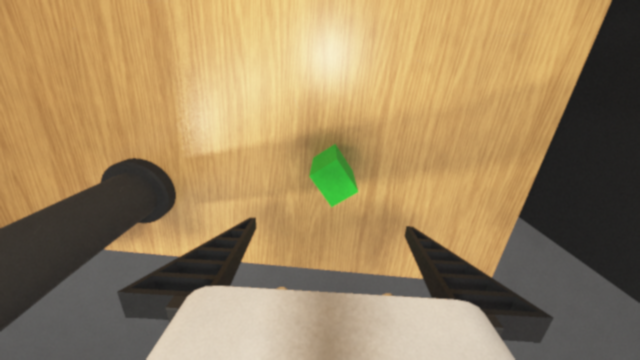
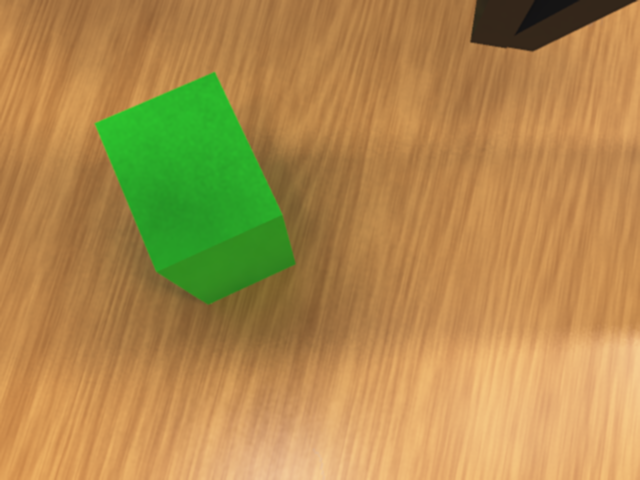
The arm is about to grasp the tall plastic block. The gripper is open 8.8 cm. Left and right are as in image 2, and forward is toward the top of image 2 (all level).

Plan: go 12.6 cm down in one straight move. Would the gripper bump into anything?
No.
